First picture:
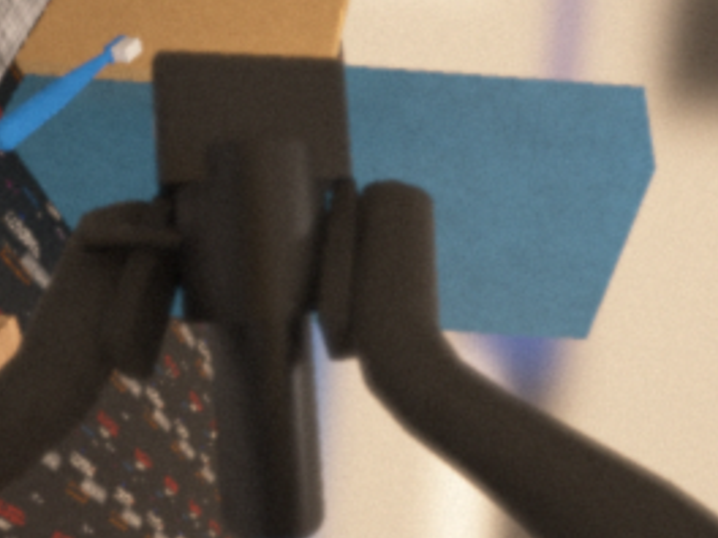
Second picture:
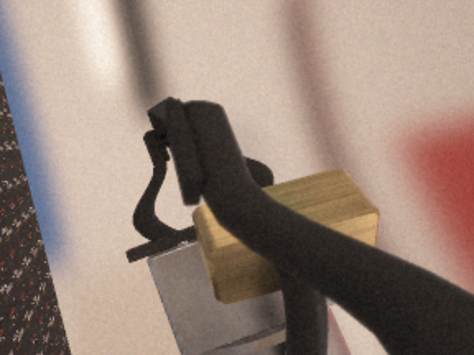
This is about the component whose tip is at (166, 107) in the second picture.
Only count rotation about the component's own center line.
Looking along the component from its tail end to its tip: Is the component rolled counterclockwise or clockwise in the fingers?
Clockwise
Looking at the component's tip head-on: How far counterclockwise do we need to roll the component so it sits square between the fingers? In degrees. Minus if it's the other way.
-22
